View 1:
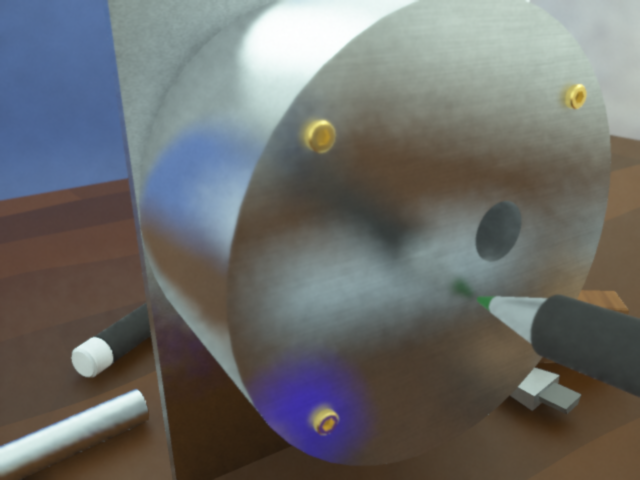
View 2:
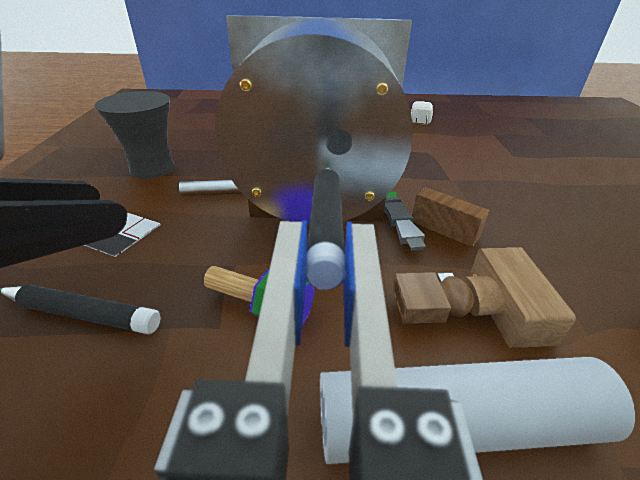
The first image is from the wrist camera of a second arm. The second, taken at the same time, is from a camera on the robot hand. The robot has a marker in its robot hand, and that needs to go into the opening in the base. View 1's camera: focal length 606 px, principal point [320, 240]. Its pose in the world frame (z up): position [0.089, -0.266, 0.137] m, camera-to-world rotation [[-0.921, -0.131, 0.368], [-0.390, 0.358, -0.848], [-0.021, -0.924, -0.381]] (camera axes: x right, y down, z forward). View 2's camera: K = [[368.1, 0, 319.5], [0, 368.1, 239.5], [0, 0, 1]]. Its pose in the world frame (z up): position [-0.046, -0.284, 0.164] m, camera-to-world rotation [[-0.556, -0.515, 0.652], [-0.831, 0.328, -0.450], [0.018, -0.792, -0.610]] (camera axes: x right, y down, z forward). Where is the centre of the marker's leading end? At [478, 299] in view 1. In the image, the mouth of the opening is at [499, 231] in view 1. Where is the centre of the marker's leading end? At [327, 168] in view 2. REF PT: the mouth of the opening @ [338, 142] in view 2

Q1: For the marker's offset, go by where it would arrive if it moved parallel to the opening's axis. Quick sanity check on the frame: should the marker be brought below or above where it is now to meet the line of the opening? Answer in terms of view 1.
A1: Above
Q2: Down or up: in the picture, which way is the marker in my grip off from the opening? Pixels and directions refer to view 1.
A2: down
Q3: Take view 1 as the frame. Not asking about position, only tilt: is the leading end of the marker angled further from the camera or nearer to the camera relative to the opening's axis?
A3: Further
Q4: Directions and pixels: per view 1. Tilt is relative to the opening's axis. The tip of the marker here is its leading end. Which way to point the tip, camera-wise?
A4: Toward the camera.
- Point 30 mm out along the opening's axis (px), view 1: [621, 281]
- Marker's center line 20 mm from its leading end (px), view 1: [552, 325]
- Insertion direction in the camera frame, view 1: [-0.52, -0.32, 0.79]
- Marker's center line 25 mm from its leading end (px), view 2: [327, 185]
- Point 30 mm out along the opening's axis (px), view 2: [339, 168]
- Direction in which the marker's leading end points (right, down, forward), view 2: [0.03, -0.50, 0.87]
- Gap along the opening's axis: 1.0 mm
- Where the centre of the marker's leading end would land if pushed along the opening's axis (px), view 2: [327, 167]
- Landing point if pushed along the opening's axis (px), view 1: [475, 297]
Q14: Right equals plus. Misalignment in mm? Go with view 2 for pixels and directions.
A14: -5.9 mm
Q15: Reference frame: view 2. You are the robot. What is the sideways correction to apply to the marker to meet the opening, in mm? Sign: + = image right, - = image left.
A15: +5.9 mm
